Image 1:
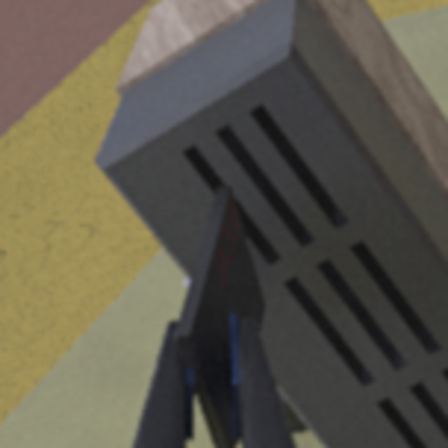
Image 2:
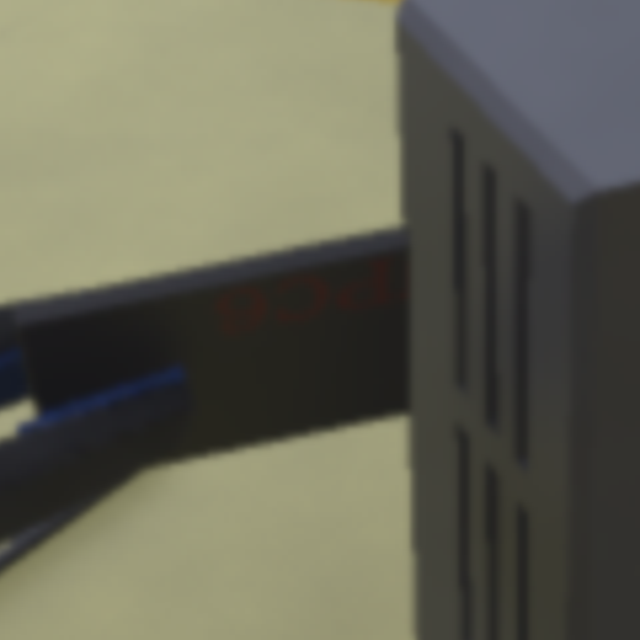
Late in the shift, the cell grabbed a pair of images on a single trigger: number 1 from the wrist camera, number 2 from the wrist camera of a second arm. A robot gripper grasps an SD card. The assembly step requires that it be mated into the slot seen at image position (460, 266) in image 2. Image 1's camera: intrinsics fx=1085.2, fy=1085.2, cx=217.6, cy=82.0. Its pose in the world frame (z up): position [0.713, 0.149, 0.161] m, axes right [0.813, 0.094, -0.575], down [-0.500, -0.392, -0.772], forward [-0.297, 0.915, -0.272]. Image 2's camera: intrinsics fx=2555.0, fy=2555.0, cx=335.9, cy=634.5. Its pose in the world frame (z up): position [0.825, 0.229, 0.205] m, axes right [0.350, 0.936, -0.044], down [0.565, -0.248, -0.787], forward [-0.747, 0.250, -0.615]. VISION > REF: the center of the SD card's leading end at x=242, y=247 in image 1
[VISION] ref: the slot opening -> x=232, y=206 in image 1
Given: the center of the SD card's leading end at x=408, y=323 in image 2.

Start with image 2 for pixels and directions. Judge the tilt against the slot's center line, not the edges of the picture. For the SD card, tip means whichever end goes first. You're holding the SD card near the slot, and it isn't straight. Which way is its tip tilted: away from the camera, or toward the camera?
toward

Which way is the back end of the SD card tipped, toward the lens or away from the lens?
Away from the lens

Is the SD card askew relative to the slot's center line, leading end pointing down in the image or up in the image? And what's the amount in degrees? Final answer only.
1° down

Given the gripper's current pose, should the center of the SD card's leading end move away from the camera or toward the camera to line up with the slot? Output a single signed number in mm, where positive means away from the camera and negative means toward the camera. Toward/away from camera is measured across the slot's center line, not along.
-3.7

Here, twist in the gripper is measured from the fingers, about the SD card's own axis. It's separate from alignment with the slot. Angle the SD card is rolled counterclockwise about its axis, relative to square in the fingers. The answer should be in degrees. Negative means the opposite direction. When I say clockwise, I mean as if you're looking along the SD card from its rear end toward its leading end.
14

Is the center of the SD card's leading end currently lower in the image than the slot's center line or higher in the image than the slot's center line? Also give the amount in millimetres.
3.7 mm lower

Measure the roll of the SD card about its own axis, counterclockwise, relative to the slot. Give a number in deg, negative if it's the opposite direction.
-22
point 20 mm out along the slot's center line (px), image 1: x=221, y=276
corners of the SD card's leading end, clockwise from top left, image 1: x=218, y=186, x=231, y=185, x=266, y=305, x=253, y=305
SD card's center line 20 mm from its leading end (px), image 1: x=220, y=338
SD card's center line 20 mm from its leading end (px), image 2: x=174, y=372
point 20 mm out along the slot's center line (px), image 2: x=230, y=318
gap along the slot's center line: 4.3 mm
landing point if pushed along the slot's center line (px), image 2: x=455, y=312
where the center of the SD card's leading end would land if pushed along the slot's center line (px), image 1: x=244, y=233
